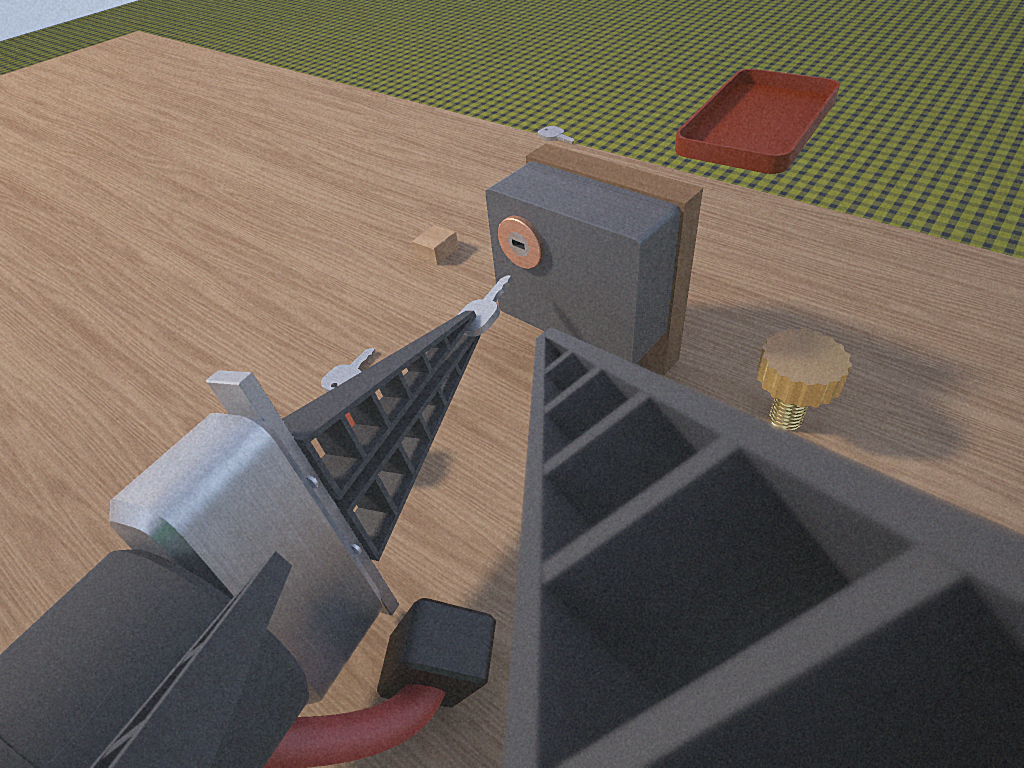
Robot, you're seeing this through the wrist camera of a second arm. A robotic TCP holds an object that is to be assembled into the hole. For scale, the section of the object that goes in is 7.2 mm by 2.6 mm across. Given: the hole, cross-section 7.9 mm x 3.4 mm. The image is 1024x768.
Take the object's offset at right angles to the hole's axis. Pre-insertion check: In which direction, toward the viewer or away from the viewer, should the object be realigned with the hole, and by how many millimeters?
Toward the viewer, 10.5 mm

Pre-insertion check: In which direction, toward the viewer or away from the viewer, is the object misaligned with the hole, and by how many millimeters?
Away from the viewer, 10.5 mm

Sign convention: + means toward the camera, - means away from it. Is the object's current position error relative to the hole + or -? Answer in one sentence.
The error is -.

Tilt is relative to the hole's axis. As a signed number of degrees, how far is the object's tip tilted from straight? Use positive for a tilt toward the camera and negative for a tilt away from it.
+5°

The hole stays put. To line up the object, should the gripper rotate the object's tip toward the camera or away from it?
Rotate the tip 5° away from the camera.

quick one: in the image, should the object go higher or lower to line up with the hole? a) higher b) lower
a

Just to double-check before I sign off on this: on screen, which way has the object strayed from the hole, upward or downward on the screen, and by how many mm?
Downward, 10.3 mm

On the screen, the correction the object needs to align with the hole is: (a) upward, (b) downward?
(a) upward

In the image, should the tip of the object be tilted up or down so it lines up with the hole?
down

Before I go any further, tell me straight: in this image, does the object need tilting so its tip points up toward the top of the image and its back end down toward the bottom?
No

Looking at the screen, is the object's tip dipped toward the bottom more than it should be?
No

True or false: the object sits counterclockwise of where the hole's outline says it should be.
True.

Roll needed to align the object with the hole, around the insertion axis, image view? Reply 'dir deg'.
cw 16
